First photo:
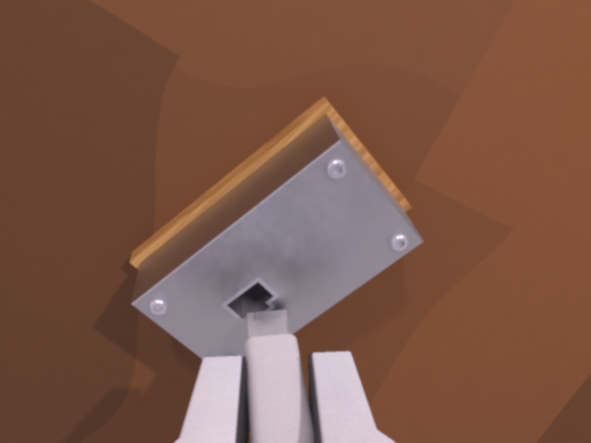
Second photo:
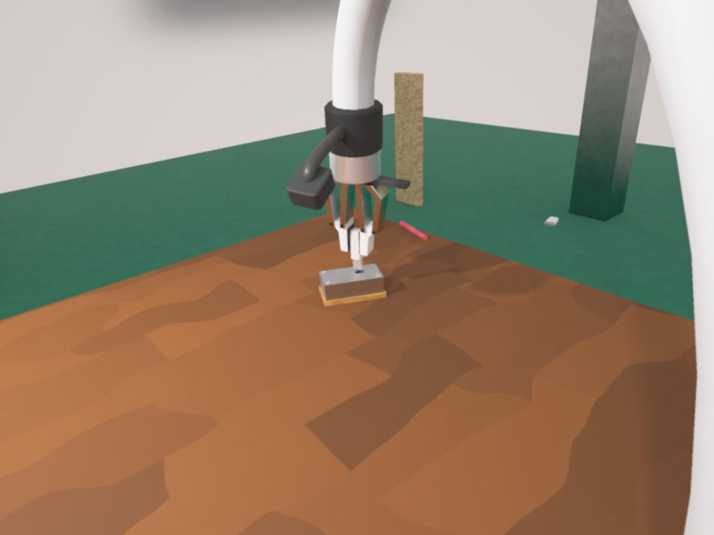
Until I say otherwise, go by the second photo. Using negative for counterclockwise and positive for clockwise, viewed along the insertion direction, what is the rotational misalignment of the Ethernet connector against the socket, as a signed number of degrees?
+38°

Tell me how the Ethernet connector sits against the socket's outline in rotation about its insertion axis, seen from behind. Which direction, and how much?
Clockwise, 38 degrees

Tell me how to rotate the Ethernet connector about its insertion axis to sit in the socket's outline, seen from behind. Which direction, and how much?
Counterclockwise, 38 degrees

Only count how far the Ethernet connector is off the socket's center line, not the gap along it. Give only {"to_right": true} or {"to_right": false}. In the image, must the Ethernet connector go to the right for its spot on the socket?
{"to_right": true}

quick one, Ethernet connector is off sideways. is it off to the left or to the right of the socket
to the left

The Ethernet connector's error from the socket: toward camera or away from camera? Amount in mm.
Away from camera, 7 mm.

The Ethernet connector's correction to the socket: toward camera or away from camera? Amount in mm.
Toward camera, 7 mm.
